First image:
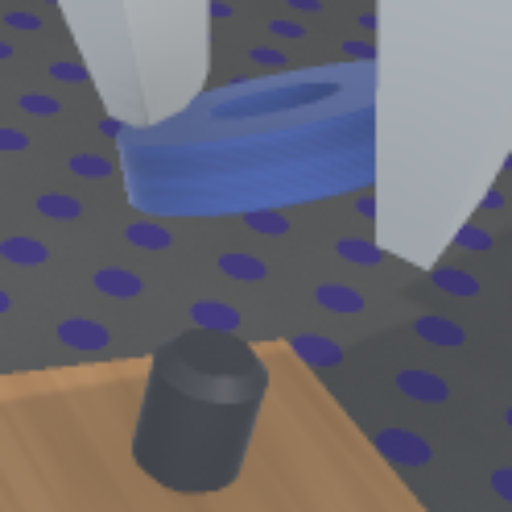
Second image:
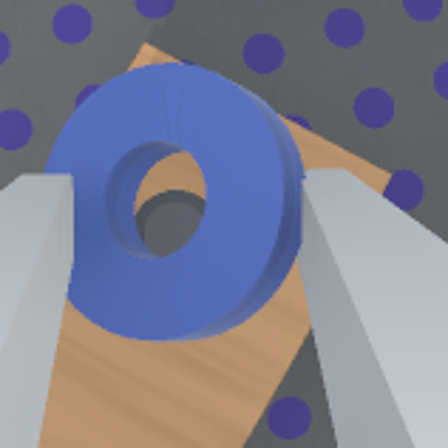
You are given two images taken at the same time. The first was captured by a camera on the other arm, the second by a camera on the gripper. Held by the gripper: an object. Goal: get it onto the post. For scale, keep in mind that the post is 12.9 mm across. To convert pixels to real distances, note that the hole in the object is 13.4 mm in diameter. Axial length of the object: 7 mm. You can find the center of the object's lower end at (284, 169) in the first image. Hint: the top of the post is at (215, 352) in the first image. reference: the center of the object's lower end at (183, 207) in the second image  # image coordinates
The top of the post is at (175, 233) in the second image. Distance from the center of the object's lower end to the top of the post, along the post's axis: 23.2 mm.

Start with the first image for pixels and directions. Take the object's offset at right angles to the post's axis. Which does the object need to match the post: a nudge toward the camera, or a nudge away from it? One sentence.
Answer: It needs a nudge toward the camera.
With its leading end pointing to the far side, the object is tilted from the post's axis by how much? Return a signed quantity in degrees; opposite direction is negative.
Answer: -14
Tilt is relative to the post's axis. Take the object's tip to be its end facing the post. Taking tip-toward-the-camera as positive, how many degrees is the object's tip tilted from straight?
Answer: 14 degrees
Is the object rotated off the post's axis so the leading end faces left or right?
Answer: Right
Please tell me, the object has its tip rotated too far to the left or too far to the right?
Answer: Too far to the right.
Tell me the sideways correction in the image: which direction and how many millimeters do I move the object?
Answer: Left, 1.7 mm
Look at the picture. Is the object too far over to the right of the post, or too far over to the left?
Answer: right
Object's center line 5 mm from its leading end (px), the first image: (276, 120)
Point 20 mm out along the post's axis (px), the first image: (259, 195)
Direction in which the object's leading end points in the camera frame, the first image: [0.24, 0.92, 0.30]
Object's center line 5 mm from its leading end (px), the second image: (161, 201)
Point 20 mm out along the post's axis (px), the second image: (172, 220)
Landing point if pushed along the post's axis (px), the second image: (184, 224)
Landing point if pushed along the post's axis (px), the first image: (231, 353)
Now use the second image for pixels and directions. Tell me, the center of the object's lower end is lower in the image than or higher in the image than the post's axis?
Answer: Higher
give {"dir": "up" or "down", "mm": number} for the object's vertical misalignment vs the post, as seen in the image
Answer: {"dir": "up", "mm": 1.3}
